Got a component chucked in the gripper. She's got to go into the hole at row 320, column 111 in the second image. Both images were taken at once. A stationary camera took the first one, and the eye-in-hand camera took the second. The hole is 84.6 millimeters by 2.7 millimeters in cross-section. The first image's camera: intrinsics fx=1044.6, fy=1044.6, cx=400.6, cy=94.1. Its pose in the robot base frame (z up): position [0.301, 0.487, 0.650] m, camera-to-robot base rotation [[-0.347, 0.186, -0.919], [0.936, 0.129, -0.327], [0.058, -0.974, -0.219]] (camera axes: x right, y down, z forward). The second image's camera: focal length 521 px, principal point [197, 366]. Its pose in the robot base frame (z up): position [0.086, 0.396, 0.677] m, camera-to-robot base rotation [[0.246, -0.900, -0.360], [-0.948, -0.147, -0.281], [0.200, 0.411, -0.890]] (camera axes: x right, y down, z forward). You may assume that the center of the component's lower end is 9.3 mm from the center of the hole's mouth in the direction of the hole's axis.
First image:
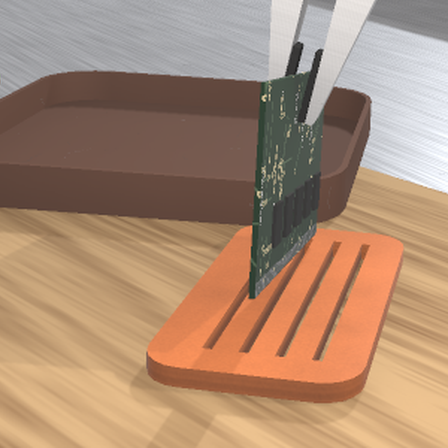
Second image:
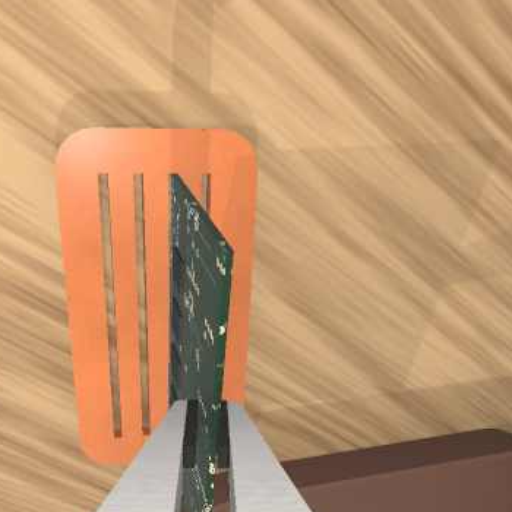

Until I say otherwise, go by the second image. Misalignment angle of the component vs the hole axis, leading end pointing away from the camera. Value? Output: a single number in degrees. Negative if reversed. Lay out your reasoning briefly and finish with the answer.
Leading end at [171, 320]
50 mm back along its center line: [208, 428]
If it were straight, that would be at [208, 399]
The difference has a component of 28.4 px away from the camera
At about 4.0 px/mm, that's 28.4 / 4.0 = 7.1 mm
Its back end leans asin(7.1 / 50) = 8° that way, so its leading end points towards the camera
So: -8
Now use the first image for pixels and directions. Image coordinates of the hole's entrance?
[344, 294]
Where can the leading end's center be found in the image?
[286, 262]
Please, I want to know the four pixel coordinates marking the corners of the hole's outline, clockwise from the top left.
[361, 245], [369, 245], [323, 359], [312, 358]
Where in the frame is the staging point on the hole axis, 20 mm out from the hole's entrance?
[348, 230]
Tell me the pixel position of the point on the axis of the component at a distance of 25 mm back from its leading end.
[291, 177]
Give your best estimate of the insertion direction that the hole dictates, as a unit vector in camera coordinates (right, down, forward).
[-0.06, 0.97, 0.22]
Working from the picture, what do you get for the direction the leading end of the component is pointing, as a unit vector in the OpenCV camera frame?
[-0.07, 0.99, 0.08]
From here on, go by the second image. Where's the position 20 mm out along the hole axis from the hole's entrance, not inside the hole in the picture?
[115, 344]
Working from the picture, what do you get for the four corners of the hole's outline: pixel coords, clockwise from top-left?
[97, 176], [108, 176], [122, 435], [113, 436]
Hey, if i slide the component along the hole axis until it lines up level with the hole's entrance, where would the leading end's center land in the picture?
[167, 310]
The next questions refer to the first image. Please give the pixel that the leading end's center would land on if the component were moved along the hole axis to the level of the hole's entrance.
[285, 291]
